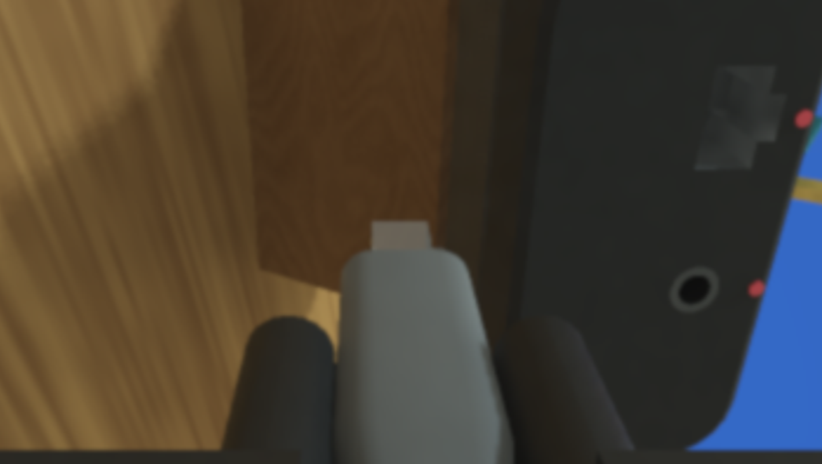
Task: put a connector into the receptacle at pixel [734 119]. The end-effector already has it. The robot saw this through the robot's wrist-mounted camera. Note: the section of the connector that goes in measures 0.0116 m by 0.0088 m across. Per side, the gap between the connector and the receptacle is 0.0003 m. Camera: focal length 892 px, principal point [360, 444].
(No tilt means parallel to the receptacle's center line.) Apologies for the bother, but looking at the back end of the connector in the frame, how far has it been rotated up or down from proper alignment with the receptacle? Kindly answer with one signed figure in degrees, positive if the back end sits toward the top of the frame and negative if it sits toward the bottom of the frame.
+2.2°

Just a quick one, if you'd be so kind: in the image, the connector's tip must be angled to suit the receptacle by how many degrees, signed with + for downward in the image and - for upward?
-2.2°

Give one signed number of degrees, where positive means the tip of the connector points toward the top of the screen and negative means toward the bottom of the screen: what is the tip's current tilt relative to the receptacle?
-2.2

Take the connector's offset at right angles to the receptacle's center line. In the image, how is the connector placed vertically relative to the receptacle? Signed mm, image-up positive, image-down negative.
-15.2 mm

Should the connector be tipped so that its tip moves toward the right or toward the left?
Its tip should move toward the left.

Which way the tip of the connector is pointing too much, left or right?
It points too much to the right.

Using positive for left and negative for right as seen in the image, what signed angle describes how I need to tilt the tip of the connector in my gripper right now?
3.9°

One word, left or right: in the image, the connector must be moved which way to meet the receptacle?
right

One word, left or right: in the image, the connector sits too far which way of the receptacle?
left

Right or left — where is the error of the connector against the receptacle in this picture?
Left
